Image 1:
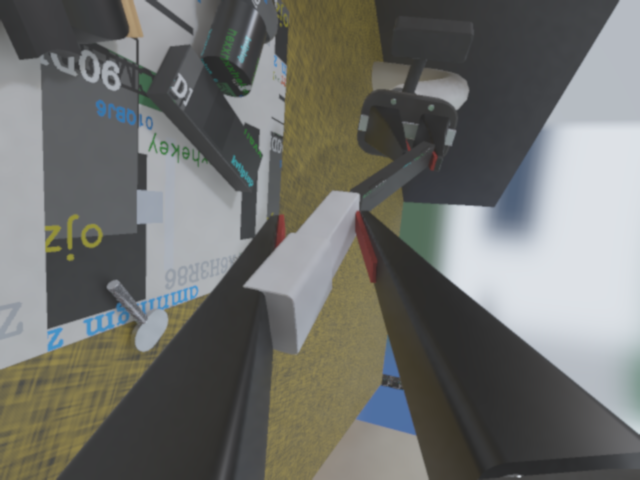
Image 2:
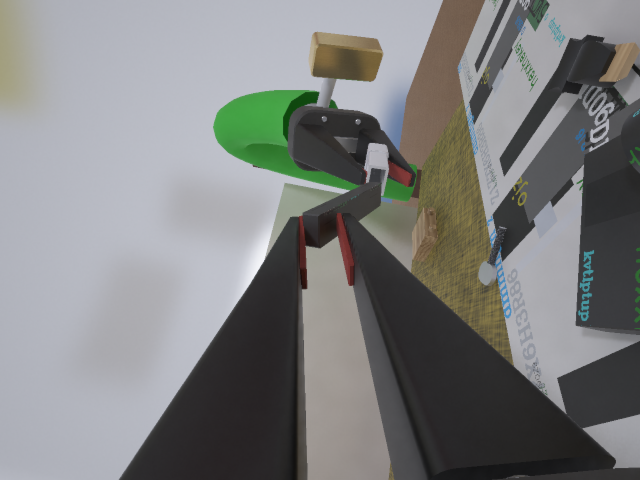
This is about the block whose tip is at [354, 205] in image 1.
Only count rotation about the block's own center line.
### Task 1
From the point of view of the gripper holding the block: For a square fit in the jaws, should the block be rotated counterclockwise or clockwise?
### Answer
Counterclockwise
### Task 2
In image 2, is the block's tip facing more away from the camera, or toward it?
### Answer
Away
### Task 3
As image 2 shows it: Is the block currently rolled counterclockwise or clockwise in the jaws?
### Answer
Clockwise
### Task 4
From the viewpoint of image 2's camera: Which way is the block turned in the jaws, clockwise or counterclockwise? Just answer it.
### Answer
Clockwise
